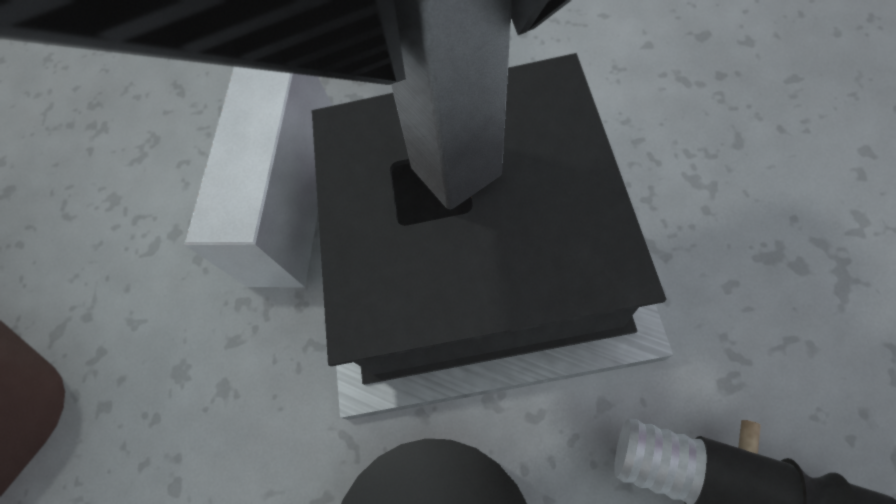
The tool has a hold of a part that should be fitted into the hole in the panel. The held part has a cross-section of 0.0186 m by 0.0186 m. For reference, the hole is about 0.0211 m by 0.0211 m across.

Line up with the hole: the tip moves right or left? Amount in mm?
8 mm left
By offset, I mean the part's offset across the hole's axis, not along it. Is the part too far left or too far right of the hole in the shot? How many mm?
Right, 8 mm
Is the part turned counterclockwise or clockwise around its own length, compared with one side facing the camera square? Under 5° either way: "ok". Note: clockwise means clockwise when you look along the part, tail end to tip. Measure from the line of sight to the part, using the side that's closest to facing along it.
counterclockwise
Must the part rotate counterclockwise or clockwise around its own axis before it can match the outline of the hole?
clockwise
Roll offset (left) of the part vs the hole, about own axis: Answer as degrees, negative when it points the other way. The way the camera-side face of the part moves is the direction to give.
-27
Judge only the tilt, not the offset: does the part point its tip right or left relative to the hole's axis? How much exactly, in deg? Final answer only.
3° left
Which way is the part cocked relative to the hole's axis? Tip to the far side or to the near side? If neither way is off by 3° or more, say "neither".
neither
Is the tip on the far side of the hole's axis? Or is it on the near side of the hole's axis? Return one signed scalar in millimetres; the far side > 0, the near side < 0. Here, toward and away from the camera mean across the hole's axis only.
2
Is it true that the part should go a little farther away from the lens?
No
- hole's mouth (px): (430,186)
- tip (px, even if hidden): (456,171)
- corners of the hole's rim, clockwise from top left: (388,162), (460,147), (474,211), (397,227)
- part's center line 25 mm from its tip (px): (450,110)
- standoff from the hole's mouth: 2 mm
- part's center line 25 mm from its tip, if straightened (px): (444,112)
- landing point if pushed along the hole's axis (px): (456,174)
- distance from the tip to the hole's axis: 8 mm
